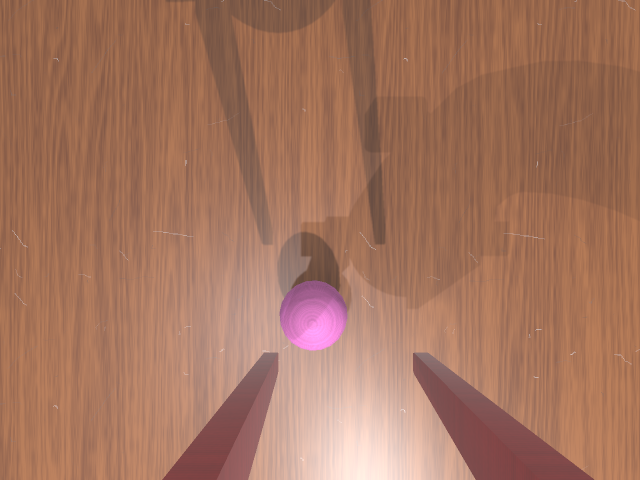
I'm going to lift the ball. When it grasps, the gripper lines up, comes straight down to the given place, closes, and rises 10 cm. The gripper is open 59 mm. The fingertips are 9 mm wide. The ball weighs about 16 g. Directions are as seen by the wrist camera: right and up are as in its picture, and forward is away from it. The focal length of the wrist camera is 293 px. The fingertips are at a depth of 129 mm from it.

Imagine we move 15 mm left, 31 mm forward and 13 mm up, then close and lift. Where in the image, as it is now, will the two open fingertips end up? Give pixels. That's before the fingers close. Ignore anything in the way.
[258, 315] and [367, 315]

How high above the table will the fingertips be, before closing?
22 mm

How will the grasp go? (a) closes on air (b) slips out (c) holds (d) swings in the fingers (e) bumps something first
c

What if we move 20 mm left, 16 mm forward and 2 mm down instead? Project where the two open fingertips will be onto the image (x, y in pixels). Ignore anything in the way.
[242, 353] and [361, 353]

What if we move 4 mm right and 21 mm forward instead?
[292, 344] and [407, 344]
